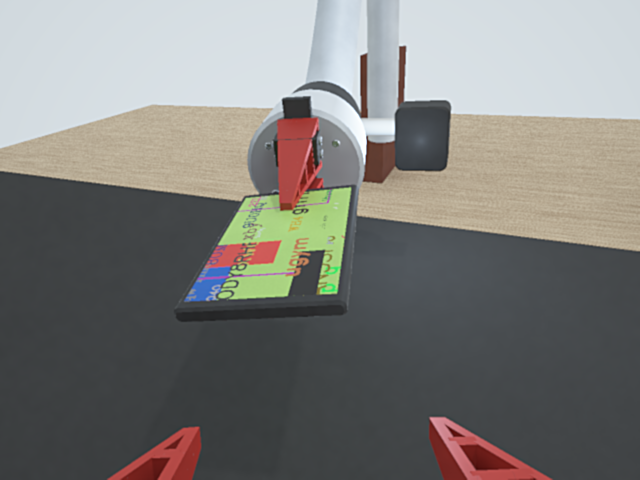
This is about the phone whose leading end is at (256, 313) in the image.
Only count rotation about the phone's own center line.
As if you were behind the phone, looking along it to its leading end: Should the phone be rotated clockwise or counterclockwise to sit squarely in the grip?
Counterclockwise

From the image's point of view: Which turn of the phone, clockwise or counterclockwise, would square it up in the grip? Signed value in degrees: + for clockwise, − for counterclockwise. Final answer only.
5

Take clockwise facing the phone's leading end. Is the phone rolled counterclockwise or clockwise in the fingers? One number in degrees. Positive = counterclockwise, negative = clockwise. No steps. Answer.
5

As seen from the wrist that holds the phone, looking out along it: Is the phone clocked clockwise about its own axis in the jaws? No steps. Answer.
Yes
